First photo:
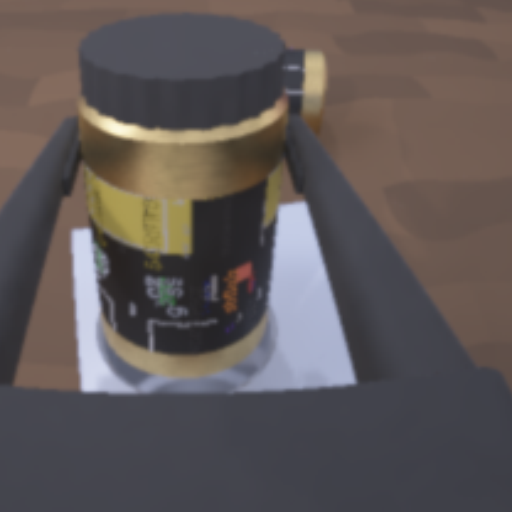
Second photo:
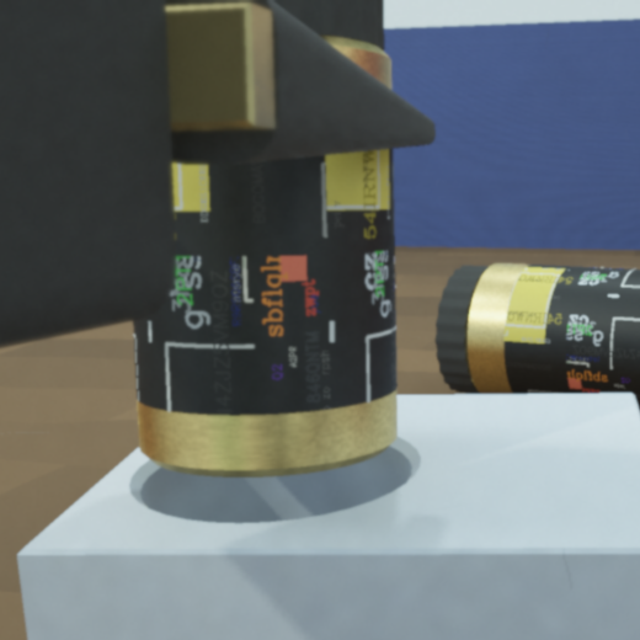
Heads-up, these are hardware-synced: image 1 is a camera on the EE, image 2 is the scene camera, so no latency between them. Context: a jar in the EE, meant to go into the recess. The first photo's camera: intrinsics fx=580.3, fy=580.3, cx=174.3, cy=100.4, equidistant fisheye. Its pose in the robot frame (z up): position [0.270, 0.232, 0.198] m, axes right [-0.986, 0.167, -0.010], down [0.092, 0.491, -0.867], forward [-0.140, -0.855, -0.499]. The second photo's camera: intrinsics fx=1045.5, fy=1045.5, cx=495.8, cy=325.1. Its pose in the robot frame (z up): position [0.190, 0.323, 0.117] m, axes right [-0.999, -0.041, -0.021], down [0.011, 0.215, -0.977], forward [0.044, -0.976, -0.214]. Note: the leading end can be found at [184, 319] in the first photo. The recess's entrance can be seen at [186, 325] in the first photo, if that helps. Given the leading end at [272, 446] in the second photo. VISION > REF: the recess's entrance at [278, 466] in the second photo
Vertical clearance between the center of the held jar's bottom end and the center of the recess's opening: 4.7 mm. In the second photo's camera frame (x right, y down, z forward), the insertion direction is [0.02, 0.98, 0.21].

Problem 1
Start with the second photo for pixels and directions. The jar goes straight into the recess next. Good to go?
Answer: No. Swing the jar's back end 2° to the left and 5° nearer to the camera, pivoting on its leading end. Then guide it straight in.
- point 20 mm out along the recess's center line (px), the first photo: [187, 287]
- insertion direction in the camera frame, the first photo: [0.01, 0.87, 0.50]
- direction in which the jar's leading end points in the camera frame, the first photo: [0.01, 0.91, 0.41]
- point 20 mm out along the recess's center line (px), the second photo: [272, 376]
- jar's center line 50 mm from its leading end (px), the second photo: [264, 211]
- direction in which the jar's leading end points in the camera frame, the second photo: [0.01, 0.99, 0.12]
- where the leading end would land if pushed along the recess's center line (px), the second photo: [273, 467]
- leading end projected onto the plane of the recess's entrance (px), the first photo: [184, 327]
